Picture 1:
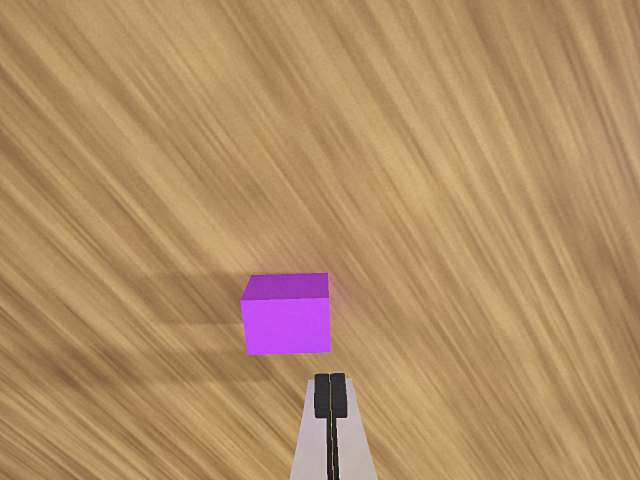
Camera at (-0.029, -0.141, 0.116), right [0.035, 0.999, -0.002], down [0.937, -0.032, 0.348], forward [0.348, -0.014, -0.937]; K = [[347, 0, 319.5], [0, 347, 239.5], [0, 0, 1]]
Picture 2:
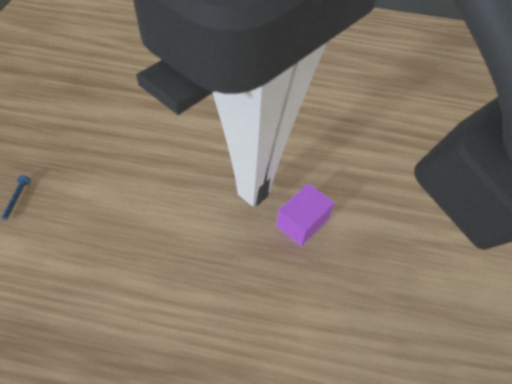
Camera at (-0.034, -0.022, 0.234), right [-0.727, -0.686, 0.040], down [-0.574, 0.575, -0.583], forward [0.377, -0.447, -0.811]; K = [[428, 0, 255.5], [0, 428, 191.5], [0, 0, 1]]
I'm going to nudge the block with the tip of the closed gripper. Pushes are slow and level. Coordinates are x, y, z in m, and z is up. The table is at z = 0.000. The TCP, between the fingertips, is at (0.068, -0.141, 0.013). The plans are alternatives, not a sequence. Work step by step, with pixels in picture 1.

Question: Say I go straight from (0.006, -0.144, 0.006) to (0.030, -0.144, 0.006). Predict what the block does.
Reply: Center of mass: (289, 312)
Path: (315, 225) to (318, 288)
Looking along the push, its line passes 0.010 m left of the center of mass.
Pushing on the left turns it clockwise.
Answer: It slides, and turns clockwise by about 20° (seen from above).

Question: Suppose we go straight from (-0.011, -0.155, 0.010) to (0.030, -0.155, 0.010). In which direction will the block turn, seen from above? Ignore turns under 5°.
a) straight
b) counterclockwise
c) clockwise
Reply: Center of mass: (289, 312)
Path: (277, 176) to (287, 294)
The line of the push goes through the center of mass.
That leaves almost no lever to turn it.
Answer: a

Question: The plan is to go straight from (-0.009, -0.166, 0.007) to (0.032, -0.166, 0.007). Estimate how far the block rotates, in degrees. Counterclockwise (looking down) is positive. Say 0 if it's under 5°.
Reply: Center of mass: (289, 312)
Path: (243, 182) to (257, 298)
Looking along the push, its line passes 0.011 m right of the center of mass.
Pushing on the right turns it counterclockwise.
Answer: 31

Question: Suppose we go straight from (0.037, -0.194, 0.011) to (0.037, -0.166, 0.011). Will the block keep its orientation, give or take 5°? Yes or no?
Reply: Center of mass: (289, 312)
Path: (177, 318) to (256, 316)
The line of the push goes through the center of mass.
That leaves almost no lever to turn it.
Answer: Yes

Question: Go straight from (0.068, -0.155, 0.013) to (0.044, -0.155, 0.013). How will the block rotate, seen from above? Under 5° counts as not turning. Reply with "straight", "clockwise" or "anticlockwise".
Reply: Center of mass: (289, 312)
Path: (293, 388) to (289, 334)
The line of the push goes through the center of mass.
That leaves almost no lever to turn it.
Answer: straight

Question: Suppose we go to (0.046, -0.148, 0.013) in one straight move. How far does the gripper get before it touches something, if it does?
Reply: Path of the gripper's tip: (330, 389) to (308, 339)
Height above the table: 0.013 m to 0.013 m
After 0.015 m, a finger hits the block at (299, 351).
Answer: About 0.015 m

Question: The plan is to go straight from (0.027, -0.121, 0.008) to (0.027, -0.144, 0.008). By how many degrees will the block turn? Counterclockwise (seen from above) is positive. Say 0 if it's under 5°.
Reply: Center of mass: (289, 312)
Path: (385, 283) to (319, 285)
Looking along the push, its line passes 0.010 m right of the center of mass.
Pushing on the right turns it counterclockwise.
Answer: 9

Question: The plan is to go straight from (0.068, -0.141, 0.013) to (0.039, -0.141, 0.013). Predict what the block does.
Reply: Center of mass: (289, 312)
Path: (330, 389) to (327, 323)
Looking along the push, its line passes 0.014 m right of the center of mass.
Pushing on the right turns it counterclockwise.
Answer: It slides, and turns counterclockwise by about 40° (seen from above).
